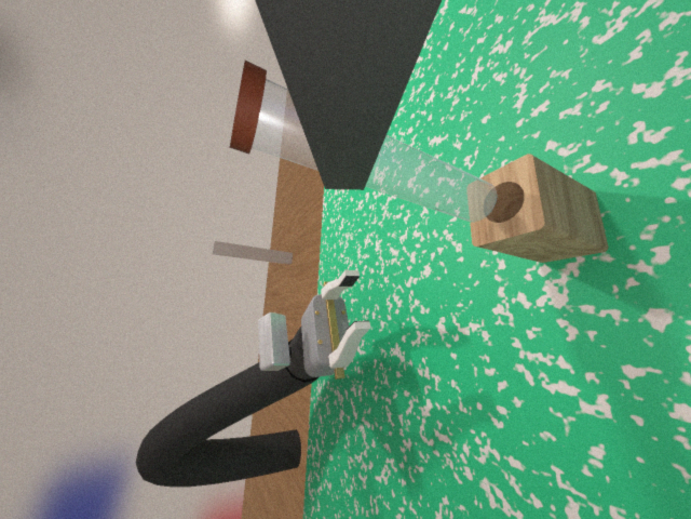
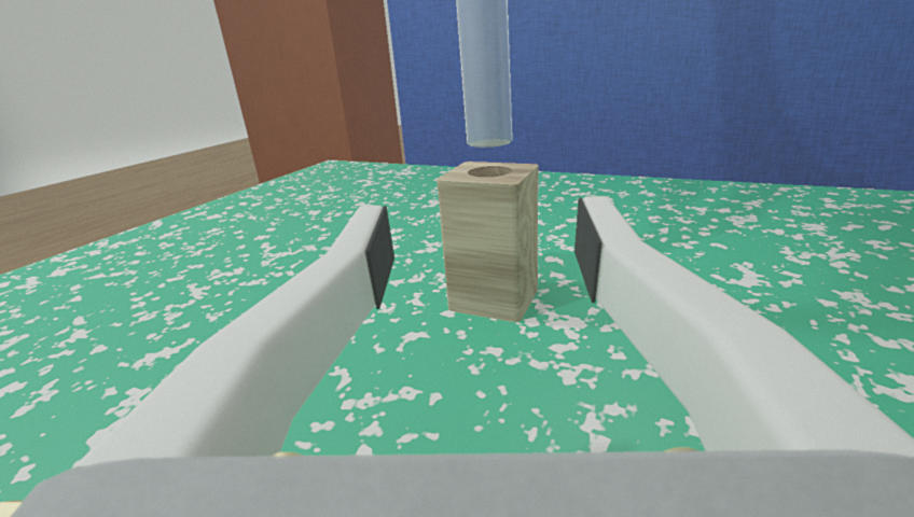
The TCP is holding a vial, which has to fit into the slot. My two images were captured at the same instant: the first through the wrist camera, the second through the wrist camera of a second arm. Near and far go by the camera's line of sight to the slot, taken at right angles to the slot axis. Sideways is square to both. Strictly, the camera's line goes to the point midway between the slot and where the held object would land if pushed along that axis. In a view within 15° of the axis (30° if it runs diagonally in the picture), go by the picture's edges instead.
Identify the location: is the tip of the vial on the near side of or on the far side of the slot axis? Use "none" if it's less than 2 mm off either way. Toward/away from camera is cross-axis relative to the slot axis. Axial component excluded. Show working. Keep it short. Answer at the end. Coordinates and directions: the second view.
The second view: tip at (489, 143), slot at (489, 171)
The first view: tip at (478, 202), slot at (502, 202)
Let g be the gap along the axis, d the offset away from the second view's camera, and s the offset to the right in the second view
s ≈ 0.6 mm
In the second view it looks 14.2 mm out along the axis: 0.97 g + 0.25 d = 14.2
In the first view it looks 4.7 mm across the axis (down is positive): -0.89 d + 0.45 s = 4.7
Solving: g = 15.9 mm, d = -5.0 mm
=> near side
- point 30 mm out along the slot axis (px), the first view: (468, 188)
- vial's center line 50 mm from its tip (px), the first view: (411, 176)
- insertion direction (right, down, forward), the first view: [0.88, 0.14, 0.46]
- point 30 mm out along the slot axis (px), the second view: (487, 113)
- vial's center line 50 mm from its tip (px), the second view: (483, 34)
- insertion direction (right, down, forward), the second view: [0.06, 0.91, 0.41]
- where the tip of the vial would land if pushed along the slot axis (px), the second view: (491, 173)
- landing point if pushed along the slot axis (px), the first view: (495, 208)
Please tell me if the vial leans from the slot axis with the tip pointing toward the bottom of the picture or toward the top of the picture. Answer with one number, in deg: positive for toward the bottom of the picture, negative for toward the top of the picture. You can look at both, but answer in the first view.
1
